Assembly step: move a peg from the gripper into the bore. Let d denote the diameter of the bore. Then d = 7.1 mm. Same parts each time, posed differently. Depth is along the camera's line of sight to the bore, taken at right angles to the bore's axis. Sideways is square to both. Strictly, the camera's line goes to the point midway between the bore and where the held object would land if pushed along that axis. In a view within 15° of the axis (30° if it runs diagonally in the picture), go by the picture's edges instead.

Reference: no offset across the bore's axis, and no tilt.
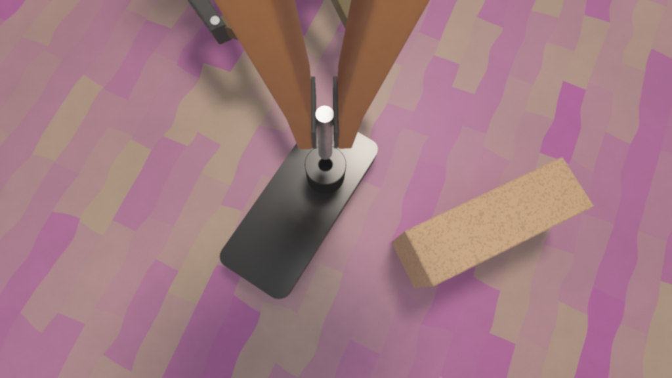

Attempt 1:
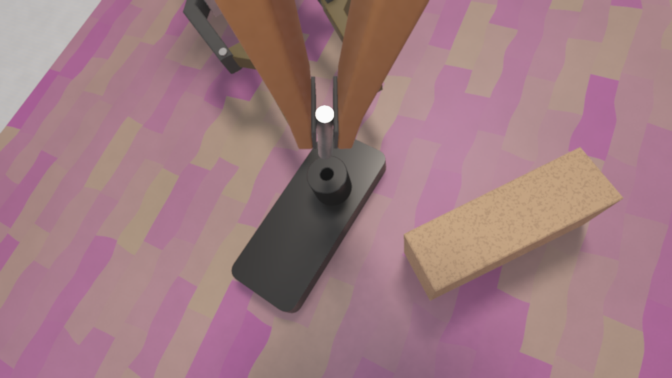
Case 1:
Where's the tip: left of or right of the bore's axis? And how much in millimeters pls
4 mm right

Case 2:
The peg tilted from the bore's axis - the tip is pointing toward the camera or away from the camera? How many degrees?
10° away

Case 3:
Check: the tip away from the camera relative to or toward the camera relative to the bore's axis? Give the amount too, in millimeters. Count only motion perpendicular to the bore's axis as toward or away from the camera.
1 mm away

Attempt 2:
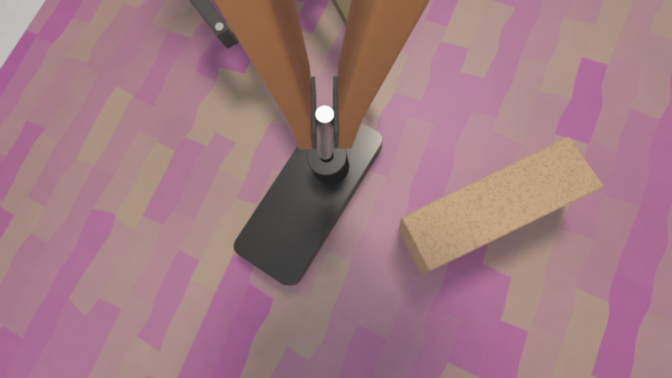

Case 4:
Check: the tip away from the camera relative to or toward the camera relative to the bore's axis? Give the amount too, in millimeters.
7 mm toward

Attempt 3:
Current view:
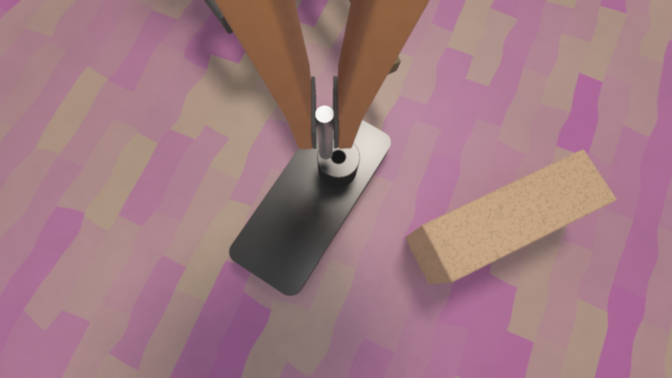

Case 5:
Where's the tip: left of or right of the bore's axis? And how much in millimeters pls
6 mm left

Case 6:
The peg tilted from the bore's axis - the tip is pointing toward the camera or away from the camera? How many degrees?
0°

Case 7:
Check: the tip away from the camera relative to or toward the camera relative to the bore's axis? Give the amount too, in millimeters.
2 mm toward

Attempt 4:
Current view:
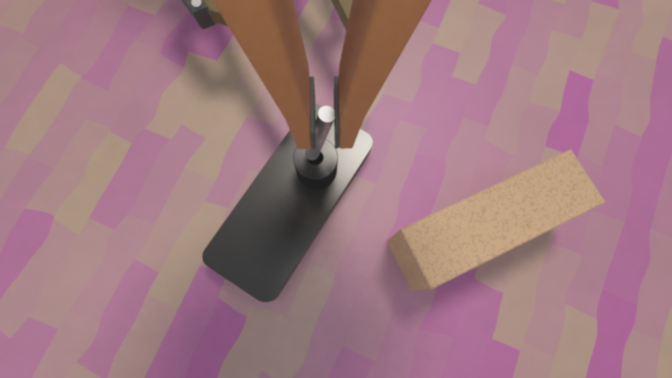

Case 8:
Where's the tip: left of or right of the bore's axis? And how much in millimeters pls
2 mm left

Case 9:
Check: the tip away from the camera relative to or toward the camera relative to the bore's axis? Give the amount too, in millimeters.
1 mm away

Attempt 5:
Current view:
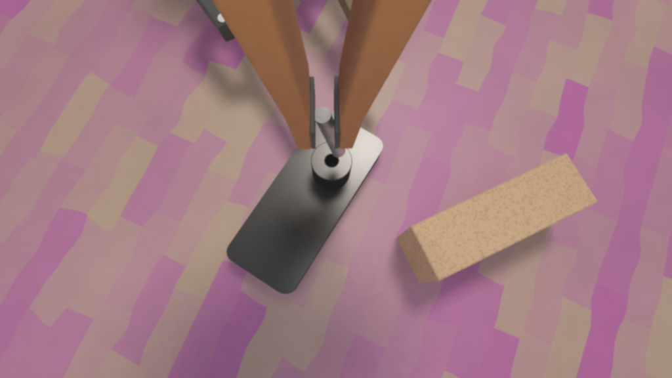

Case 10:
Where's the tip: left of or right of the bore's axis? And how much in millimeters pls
3 mm right

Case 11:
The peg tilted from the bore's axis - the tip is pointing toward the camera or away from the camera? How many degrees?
2° away

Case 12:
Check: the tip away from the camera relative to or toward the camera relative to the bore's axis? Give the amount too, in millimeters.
1 mm toward

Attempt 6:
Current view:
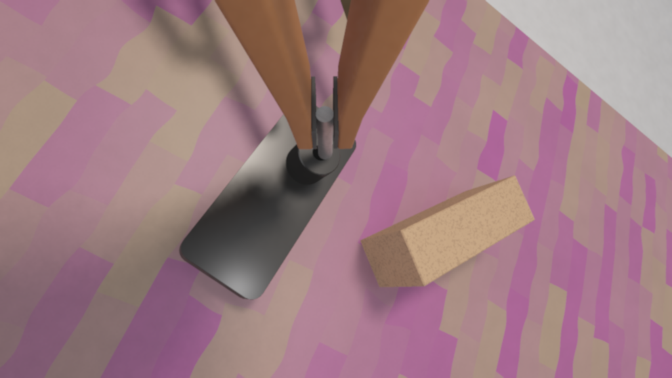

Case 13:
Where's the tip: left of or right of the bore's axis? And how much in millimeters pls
2 mm right

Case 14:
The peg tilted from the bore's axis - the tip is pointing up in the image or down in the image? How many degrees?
0°

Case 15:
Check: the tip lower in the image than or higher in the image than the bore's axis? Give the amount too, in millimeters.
0 mm

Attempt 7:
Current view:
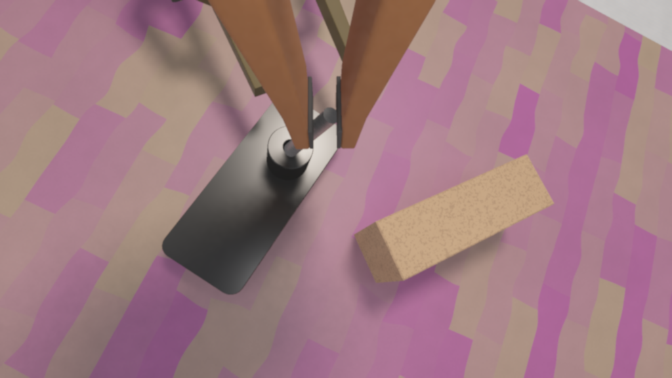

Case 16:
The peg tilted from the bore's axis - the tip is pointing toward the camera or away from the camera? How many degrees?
3° toward

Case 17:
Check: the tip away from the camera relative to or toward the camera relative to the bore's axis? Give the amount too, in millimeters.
2 mm toward
